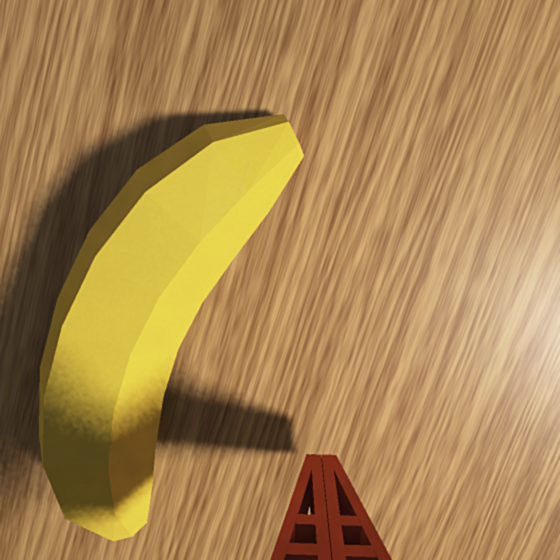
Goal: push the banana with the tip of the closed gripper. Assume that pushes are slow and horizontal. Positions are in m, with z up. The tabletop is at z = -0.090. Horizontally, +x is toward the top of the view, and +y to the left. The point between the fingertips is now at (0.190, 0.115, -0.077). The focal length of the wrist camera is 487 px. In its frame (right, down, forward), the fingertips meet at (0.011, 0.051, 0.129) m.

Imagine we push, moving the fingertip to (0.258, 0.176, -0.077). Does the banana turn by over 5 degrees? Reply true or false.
true
